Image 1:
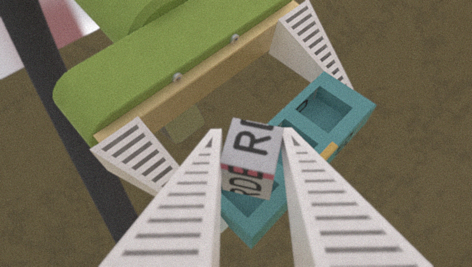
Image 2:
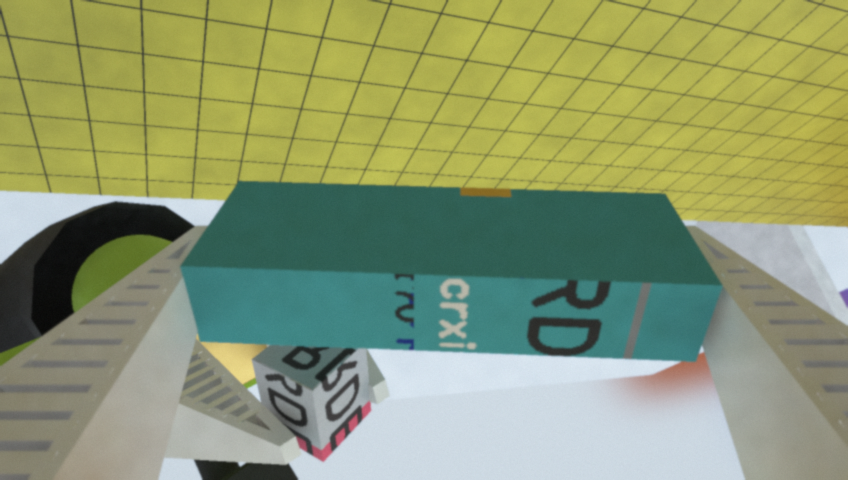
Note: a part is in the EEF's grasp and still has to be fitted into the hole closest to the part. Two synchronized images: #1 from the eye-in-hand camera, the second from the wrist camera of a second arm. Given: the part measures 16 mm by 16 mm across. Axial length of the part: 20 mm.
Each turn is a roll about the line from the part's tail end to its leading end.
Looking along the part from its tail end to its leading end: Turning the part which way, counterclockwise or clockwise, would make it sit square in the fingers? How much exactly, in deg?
counterclockwise, 15 deg

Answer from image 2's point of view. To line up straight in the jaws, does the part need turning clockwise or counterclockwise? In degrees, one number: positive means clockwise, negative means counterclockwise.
+15

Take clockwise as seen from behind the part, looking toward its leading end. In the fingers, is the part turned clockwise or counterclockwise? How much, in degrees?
clockwise, 15 deg
